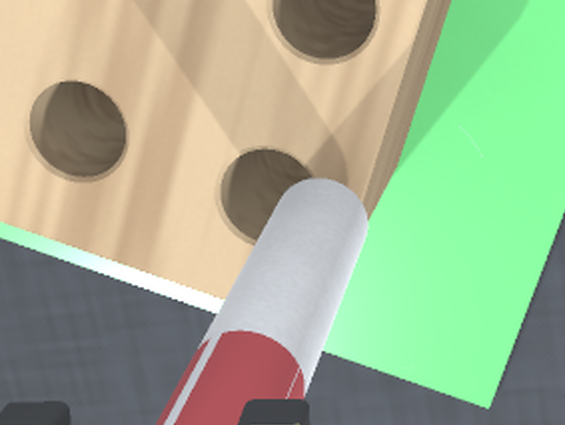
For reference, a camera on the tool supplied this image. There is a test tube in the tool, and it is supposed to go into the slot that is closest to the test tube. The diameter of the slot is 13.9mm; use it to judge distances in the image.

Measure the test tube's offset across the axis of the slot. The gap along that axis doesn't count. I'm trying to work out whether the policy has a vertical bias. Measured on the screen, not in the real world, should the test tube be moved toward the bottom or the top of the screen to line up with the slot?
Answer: Top
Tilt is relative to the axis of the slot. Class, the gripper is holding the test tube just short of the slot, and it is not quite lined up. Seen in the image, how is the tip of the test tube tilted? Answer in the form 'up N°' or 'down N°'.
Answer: up 3°
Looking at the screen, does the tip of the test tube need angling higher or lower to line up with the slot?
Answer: Lower
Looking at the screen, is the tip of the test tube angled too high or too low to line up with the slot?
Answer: Too high
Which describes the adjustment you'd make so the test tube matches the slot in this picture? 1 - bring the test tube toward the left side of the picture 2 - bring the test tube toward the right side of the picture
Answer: 1
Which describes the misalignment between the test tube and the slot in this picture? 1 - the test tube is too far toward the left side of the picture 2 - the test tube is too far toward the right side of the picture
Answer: 2
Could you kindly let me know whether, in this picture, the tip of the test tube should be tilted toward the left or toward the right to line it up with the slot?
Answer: The tip should be tilted toward the right.
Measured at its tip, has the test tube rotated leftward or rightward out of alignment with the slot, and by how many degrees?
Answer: Leftward, 2°
